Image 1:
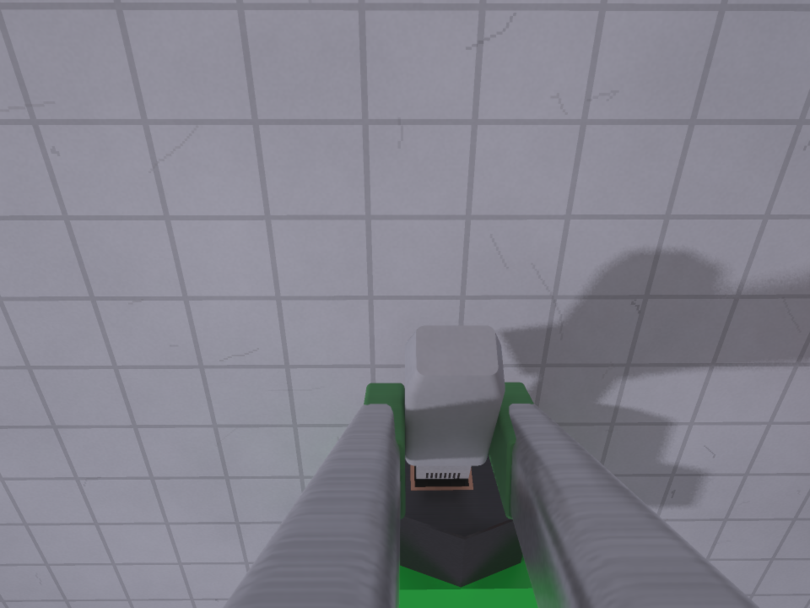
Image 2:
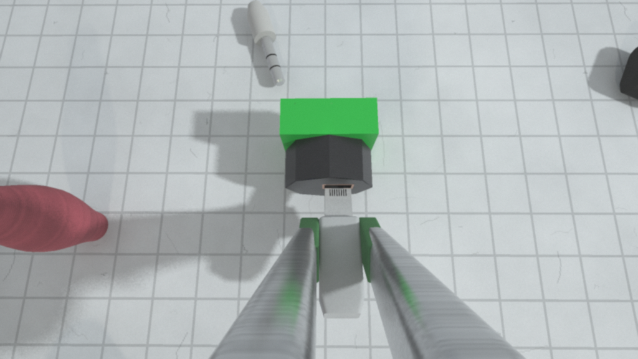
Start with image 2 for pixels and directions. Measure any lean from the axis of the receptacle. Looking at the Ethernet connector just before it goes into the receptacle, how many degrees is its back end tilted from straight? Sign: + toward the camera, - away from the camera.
+20°
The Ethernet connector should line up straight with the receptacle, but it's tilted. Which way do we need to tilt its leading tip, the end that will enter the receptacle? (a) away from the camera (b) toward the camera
b
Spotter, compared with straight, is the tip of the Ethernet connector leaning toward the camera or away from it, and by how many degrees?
Away from the camera, 20°
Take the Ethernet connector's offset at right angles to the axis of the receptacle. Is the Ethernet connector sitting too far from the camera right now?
Yes
